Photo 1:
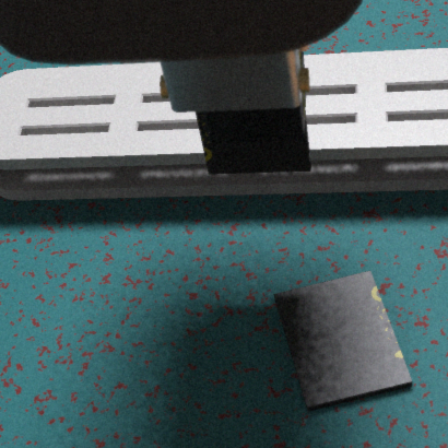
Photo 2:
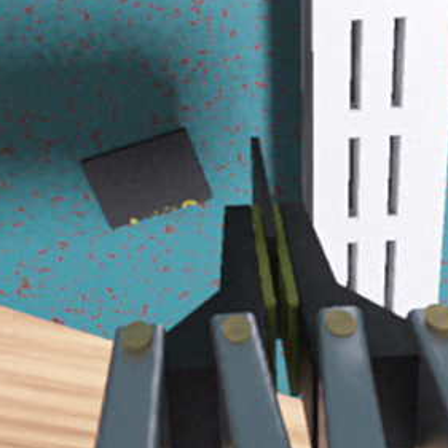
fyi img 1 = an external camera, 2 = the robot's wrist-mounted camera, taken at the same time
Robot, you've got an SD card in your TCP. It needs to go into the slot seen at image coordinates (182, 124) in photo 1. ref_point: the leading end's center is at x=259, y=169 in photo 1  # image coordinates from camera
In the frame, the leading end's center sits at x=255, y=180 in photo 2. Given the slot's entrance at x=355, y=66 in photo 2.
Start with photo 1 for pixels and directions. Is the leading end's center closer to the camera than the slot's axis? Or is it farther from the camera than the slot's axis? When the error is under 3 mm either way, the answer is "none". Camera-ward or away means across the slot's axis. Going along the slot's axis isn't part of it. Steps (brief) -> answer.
Photo 1: leading end at x=259, y=169, slot at x=182, y=124
Photo 2: leading end at x=255, y=180, slot at x=355, y=66
Let g be the gap along the axis, d the offset away from photo 1's camera, and s the offset to the right in photo 1
s ≈ 16.4 mm
In photo 1 it looks -14.4 mm out along the axis: 0.71 g + 0.71 d - 0.03 s = -14.4
In photo 2 it looks -34.0 mm across the axis (right is positive): 0.96 d - 0.27 s = -34.0
Solving: g = 11.2 mm, d = -30.8 mm
Answer: Closer

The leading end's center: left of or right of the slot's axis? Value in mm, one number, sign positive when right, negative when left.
16.4

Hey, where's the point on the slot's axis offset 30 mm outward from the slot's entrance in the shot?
x=163, y=38

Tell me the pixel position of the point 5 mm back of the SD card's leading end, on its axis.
x=257, y=155

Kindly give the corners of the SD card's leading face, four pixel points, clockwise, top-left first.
x=209, y=168, x=311, y=165, x=311, y=171, x=208, y=174

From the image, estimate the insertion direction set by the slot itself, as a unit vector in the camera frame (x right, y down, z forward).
[0.16, 0.64, 0.75]

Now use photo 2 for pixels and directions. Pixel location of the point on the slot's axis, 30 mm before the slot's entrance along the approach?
x=396, y=134

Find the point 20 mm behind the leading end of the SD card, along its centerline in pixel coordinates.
x=265, y=242

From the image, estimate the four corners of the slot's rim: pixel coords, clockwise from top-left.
x=351, y=20, x=361, y=20, x=359, y=110, x=349, y=110

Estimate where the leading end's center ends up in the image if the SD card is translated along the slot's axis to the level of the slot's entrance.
x=251, y=153

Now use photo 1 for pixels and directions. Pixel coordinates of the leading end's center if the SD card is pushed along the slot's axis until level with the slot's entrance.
x=264, y=199
